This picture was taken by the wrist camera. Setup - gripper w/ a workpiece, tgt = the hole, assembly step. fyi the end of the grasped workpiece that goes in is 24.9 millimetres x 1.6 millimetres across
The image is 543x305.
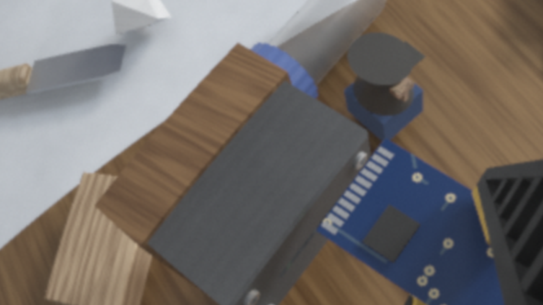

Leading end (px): (351, 184)
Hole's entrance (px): (311, 236)
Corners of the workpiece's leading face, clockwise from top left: (385, 137), (386, 141), (317, 232), (315, 229)
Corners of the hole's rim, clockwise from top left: (341, 195), (342, 198), (280, 278), (278, 276)
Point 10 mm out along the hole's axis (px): (343, 258)
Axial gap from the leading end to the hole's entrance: 8 mm
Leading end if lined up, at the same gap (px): (335, 253)
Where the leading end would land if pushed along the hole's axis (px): (323, 165)

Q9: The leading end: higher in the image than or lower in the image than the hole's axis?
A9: Higher

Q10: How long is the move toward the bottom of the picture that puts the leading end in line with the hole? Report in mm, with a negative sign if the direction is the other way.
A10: 15

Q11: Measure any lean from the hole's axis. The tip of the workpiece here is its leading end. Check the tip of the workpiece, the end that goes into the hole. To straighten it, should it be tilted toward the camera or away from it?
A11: Toward the camera

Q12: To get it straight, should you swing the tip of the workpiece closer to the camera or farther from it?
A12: closer

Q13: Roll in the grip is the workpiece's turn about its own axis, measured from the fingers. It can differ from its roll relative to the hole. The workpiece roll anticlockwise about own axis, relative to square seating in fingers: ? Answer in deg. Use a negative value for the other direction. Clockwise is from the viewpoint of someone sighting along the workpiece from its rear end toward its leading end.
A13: -27

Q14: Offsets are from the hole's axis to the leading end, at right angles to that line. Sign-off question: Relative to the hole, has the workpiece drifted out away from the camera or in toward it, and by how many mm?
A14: In toward the camera, 19 mm

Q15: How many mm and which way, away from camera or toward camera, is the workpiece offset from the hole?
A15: 19 mm toward the camera.
